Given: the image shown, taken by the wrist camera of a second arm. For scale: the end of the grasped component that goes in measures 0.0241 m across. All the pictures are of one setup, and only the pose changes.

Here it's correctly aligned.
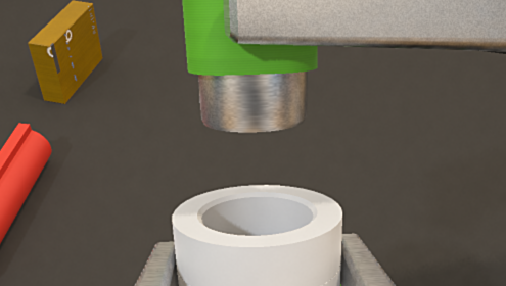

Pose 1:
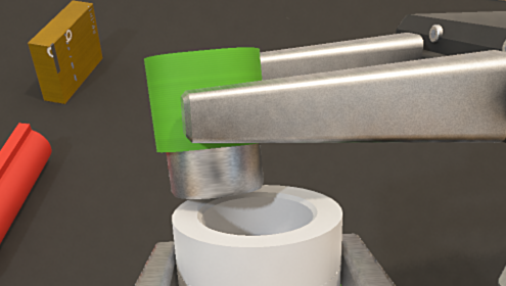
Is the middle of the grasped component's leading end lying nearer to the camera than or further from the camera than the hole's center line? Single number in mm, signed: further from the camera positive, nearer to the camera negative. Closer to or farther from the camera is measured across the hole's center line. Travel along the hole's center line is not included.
10.9

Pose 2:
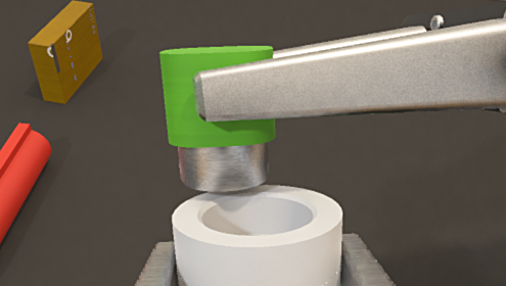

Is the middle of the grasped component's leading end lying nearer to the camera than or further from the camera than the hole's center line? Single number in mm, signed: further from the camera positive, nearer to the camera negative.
18.8

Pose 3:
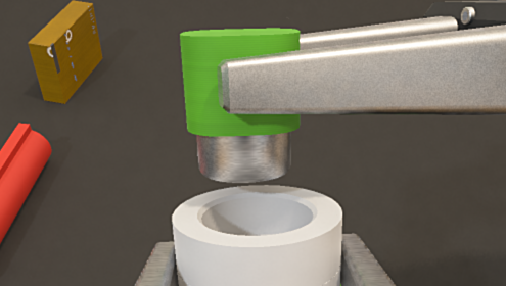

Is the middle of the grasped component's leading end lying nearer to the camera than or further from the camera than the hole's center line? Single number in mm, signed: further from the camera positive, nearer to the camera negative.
12.8

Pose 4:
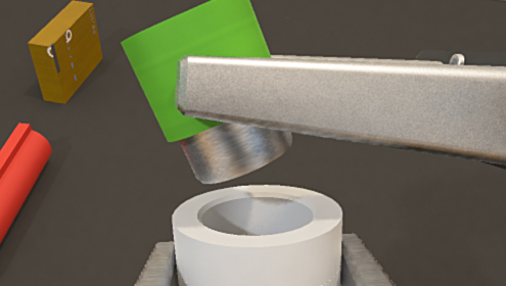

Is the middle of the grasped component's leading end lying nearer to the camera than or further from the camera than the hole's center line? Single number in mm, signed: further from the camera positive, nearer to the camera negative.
-2.0

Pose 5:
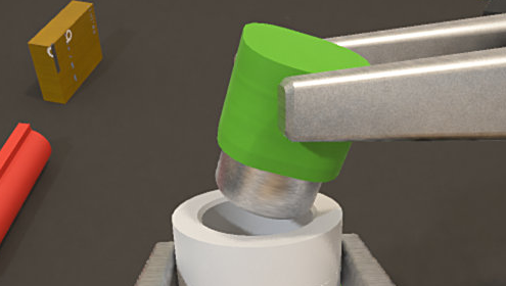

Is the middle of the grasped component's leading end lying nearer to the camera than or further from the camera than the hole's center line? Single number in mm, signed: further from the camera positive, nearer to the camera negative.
-2.8

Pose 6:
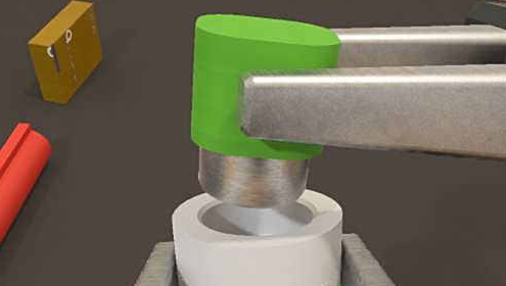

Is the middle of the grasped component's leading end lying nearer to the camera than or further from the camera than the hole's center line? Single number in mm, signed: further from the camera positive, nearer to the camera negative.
-7.6

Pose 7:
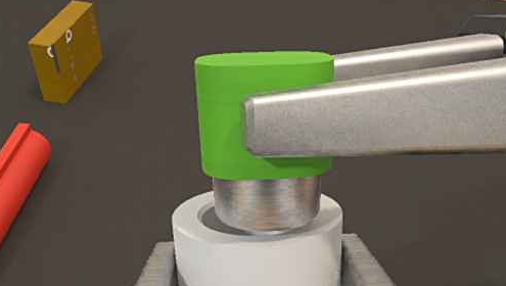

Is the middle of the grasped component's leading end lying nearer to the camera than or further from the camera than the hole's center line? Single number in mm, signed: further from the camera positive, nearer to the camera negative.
-8.3
